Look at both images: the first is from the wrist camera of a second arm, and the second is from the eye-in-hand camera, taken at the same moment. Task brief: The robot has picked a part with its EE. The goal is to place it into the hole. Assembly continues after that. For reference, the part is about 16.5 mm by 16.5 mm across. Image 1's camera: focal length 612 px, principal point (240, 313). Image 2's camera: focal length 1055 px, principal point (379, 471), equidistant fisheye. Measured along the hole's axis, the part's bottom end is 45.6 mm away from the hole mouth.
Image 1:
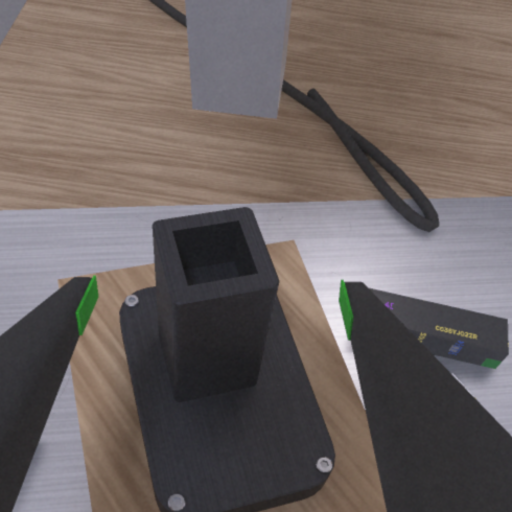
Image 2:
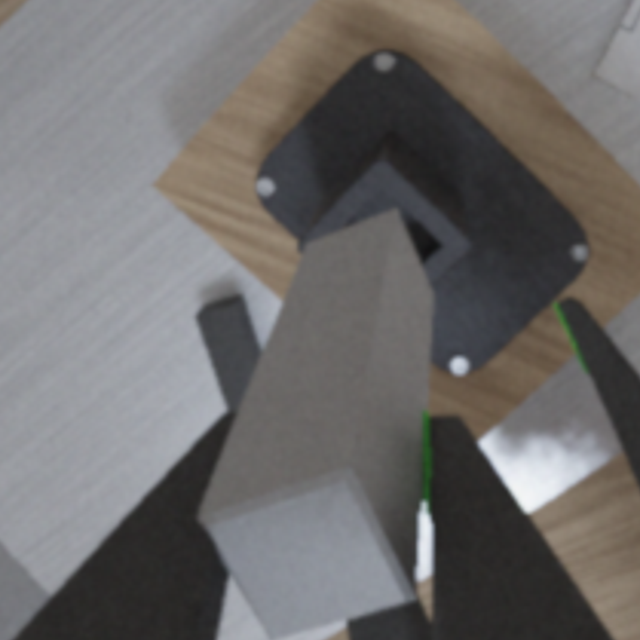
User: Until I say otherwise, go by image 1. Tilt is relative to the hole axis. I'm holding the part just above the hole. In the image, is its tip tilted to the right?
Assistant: Yes

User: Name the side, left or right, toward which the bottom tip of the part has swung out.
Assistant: right
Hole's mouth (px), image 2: (383, 245)
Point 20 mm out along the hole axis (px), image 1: (218, 196)
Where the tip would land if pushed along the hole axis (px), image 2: (383, 217)

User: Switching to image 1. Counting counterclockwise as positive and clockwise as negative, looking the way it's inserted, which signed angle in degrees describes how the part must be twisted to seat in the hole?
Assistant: 24°

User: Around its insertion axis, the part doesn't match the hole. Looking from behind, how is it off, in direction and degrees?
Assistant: Clockwise by 24°
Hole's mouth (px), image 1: (214, 251)
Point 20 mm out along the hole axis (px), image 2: (378, 267)
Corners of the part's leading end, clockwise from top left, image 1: (210, 59), (281, 67), (272, 118), (197, 109)
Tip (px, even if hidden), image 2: (370, 266)
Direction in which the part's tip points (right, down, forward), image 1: [-0.01, 0.49, 0.87]

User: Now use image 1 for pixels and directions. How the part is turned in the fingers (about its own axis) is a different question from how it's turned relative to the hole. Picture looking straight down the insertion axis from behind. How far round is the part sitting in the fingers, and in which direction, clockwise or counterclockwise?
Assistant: 24° counterclockwise
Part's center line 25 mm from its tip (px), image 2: (358, 321)
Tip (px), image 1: (240, 88)

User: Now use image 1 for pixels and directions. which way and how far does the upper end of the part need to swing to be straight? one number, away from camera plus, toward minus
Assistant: +5°

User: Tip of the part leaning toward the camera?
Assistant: No
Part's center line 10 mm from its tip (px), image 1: (241, 44)
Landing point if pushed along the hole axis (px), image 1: (226, 236)

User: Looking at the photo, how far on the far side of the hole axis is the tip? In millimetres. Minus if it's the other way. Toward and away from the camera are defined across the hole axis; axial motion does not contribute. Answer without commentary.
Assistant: 5.6

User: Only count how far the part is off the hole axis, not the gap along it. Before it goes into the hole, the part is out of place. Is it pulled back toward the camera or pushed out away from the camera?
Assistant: Pushed out

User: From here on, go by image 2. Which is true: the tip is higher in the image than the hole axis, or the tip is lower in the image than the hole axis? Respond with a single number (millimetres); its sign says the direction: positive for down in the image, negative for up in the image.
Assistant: -6.3

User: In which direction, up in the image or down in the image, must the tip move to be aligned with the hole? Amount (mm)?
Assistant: Down, 6.3 mm

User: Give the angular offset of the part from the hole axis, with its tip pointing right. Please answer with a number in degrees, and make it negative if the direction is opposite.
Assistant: 1
